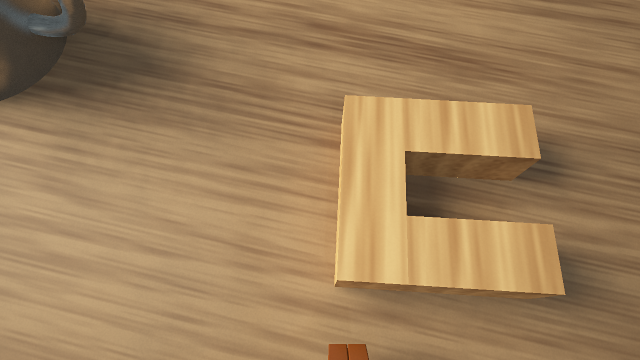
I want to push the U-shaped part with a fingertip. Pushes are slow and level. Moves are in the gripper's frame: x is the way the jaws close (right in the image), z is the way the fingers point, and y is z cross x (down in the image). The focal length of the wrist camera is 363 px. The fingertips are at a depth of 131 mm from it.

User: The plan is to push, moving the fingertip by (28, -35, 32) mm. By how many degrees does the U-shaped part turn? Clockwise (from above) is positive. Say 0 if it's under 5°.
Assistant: 0

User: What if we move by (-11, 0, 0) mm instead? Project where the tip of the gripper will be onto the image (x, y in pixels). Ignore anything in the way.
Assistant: (315, 357)

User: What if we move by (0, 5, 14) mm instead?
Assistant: (343, 339)

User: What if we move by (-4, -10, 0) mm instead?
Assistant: (337, 336)
